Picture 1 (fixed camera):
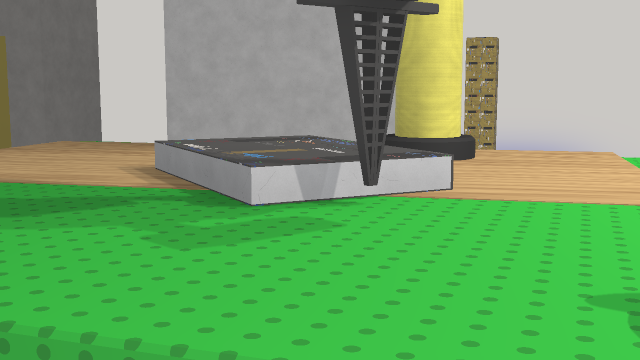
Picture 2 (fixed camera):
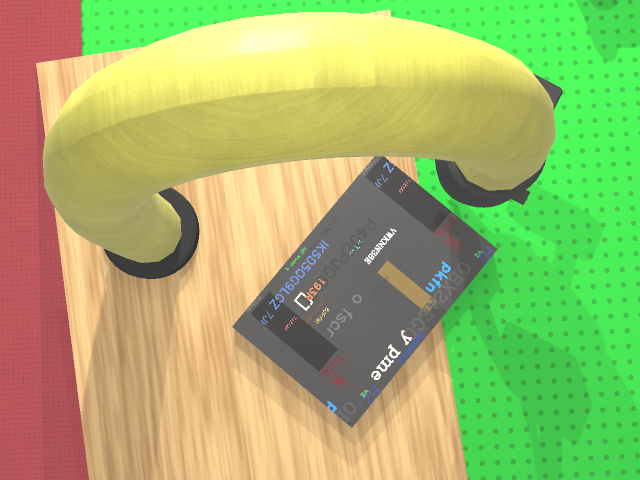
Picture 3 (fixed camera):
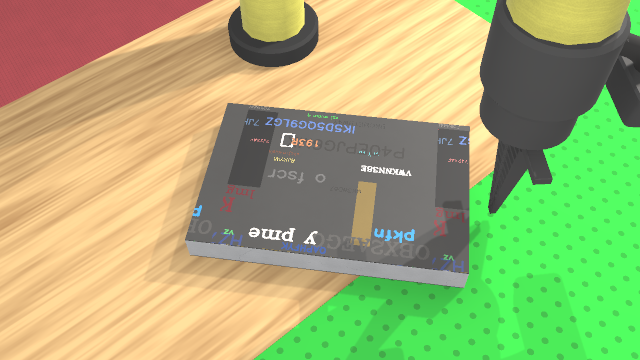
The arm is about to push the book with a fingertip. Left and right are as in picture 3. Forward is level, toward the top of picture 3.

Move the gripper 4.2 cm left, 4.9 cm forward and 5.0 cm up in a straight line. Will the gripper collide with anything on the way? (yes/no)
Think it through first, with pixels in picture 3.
Path of the gripper's tip: [491, 210] to [440, 121]
Height above the table: 1.0 cm to 6.1 cm
Nothing is in the way.
Answer: no
